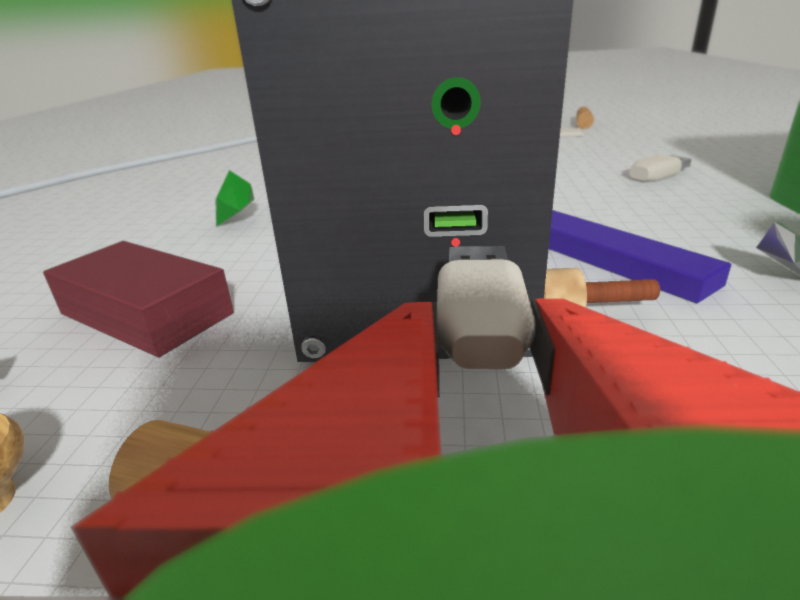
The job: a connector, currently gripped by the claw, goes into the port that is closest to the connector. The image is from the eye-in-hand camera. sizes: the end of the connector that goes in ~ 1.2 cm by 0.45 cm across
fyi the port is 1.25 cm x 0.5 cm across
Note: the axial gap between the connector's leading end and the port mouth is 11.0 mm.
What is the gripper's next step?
Tilt the connector's tail end 3 degrees right, pivoting on its tip. Shift the connector 3.0 mm left and 4.7 mm toward the camera. Then push it straight in.

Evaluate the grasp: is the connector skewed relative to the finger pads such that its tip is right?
yes
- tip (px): (476, 255)
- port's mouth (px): (455, 221)
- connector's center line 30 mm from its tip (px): (484, 330)
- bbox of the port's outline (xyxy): [428, 209, 482, 231]
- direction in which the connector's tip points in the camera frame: [0.08, -0.50, 0.86]
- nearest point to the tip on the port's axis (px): (458, 239)
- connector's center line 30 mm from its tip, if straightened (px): (494, 329)
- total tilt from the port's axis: 3 degrees
